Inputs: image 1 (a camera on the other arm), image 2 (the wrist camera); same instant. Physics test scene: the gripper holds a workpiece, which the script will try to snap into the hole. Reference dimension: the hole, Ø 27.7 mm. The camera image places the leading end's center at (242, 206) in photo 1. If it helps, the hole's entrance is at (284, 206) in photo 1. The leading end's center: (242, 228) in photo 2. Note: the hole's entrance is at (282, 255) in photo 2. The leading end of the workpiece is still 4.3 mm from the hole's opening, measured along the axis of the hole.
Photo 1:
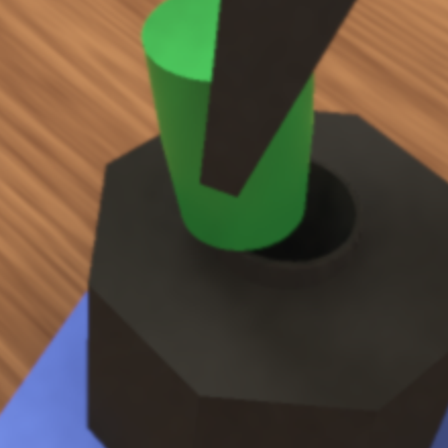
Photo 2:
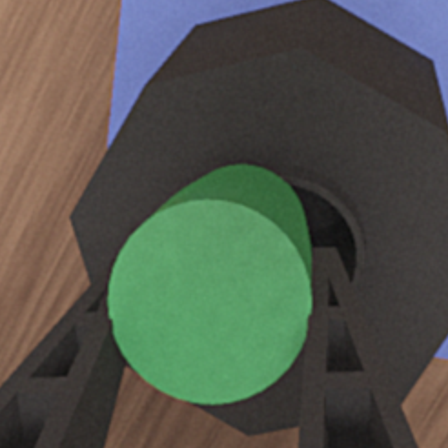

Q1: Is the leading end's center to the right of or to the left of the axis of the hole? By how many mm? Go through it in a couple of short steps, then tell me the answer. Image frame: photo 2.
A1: Leading end at (242, 228), hole at (282, 255)
Gap along the axis ≈ 4.3 mm
Pushed straight in, it lands at (245, 218)
Its miss has a component of 45.5 px to the left
Scale that way ≈ 5.42 px/mm
Offset = 45.5 / 5.42 = 8.4 mm
Answer: left, 8.4 mm

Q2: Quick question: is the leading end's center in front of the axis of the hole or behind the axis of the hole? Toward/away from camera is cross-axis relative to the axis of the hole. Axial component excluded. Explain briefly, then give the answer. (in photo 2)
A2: Photo 2: leading end at (242, 228), hole at (282, 255)
Photo 1: leading end at (242, 206), hole at (284, 206)
Let g be the gap along the axis, d the offset away from photo 2's camera, and s the offset to the right in photo 2
s ≈ -8.4 mm
In photo 2 it looks -2.9 mm out along the axis: 0.45 g + 0.89 d + 0.04 s = -2.9
In photo 1 it looks -1.5 mm out along the axis: 0.68 g - 0.27 d + 0.68 s = -1.5
Solving: g = 4.2 mm, d = -5.0 mm
Answer: in front

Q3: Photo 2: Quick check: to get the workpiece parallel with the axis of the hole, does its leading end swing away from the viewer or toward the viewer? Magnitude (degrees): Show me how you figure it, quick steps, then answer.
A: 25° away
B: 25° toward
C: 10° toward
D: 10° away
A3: If it were straight, the workpiece would be seen about 26° from end-on
It's seen about 16° from end-on
Its back end leans 26 - 16 = 10° toward the viewer, so its leading end points away from the viewer
Answer: C
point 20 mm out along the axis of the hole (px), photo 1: (299, 132)
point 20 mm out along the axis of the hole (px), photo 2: (269, 310)
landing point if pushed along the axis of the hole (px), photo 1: (240, 220)

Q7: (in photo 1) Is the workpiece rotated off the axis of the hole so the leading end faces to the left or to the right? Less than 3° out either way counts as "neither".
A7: right

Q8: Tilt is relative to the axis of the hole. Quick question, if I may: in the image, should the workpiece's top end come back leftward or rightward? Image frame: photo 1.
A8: It should come back 10° rightward.
